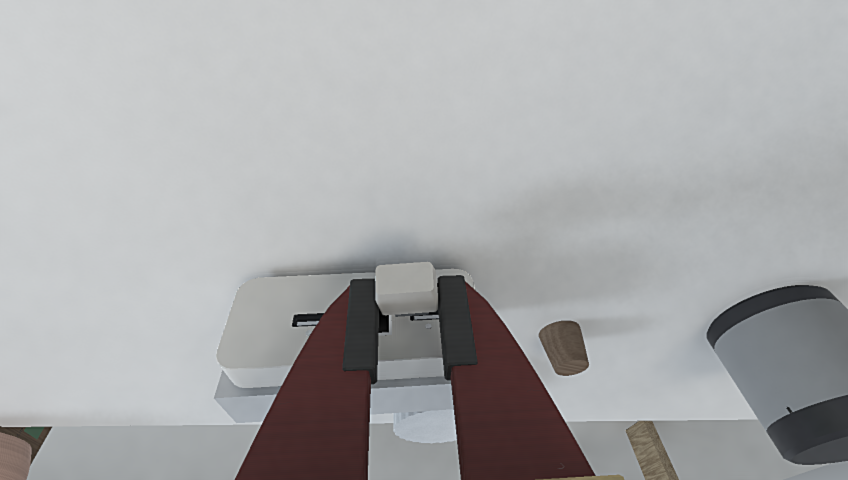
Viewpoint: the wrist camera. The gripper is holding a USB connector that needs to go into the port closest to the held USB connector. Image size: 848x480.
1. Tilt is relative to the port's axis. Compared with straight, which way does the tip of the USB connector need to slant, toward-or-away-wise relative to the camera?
Toward the camera
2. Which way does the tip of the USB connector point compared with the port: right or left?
Right
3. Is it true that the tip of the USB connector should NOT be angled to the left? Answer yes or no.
no
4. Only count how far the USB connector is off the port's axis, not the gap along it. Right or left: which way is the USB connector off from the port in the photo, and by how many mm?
Left, 5.6 mm
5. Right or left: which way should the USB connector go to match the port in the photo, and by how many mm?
Right, 5.6 mm
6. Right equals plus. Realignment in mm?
5.6 mm
